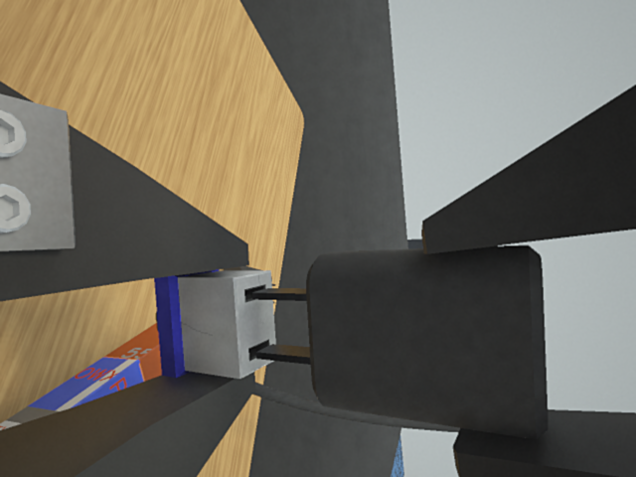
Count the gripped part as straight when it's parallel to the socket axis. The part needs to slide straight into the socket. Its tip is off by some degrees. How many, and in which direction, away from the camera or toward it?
2 degrees, toward the camera.
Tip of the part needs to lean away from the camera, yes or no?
Yes
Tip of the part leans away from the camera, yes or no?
No
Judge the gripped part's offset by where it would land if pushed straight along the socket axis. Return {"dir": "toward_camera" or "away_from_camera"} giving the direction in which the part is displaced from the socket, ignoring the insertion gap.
{"dir": "toward_camera"}
